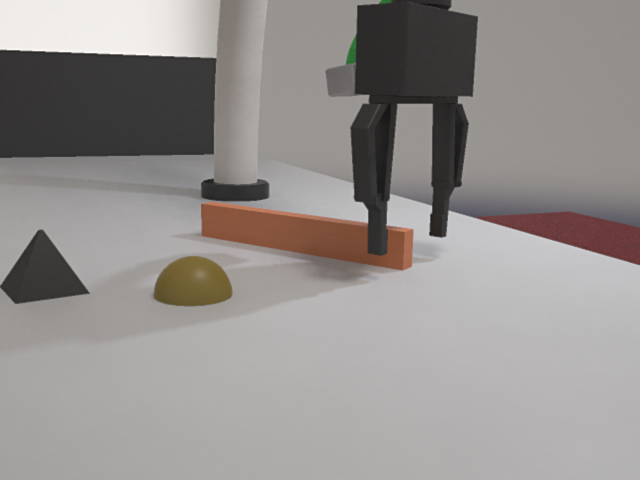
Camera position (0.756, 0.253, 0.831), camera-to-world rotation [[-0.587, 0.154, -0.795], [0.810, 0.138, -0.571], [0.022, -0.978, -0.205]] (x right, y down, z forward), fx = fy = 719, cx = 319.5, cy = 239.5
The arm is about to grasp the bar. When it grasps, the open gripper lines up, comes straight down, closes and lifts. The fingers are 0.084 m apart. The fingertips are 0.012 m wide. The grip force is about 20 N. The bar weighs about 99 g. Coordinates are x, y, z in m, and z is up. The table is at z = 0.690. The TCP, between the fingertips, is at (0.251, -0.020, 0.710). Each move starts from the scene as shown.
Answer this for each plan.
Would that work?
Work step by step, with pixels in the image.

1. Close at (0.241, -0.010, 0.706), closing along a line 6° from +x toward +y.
Open fingertips: (404, 258) and (443, 239)
Their height above the table: 0.016 m
Way in: clear.
Between the pads: nothing. They close 0.003 m to the side of it.
Answer: No

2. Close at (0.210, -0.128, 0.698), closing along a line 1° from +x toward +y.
Open fingertips: (302, 240) and (352, 227)
Their height above the table: 0.008 m
Way in: a finger hits the bar at (307, 215).
Answer: No

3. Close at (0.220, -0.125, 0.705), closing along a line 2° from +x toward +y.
Open fingertips: (298, 234) and (349, 221)
Their height above the table: 0.015 m
Way in: a finger hits the bar at (304, 217).
Answer: No

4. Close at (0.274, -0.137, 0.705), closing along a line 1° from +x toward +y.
Open fingertips: (247, 243) and (306, 228)
Their height above the table: 0.015 m
Way in: clear.
The fingers overlap it by 0.017 m from their tips.
Width at the pads: 0.016 m
Once gripped, the pads press on it head-on.
Weight: about 99 g
Center of mass: (298, 232), 0.010 m horizontally from the middle of where it's gripped
The pads can hold that.
Answer: Yes

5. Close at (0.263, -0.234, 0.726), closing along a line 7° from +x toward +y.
Open fingertips: (179, 203) and (233, 192)
Their height above the table: 0.036 m
Way in: clear.
Between the pads: nothing. They close 0.005 m short of it.
Answer: No
